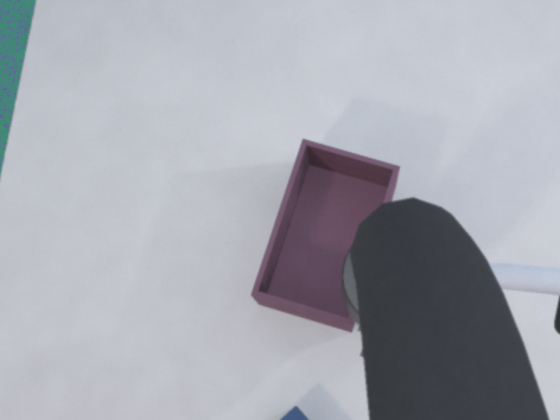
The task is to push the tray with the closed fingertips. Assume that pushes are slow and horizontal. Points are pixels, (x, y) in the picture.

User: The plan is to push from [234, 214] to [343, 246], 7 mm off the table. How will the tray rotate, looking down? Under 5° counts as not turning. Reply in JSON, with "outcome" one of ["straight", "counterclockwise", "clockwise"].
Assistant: {"outcome": "straight"}
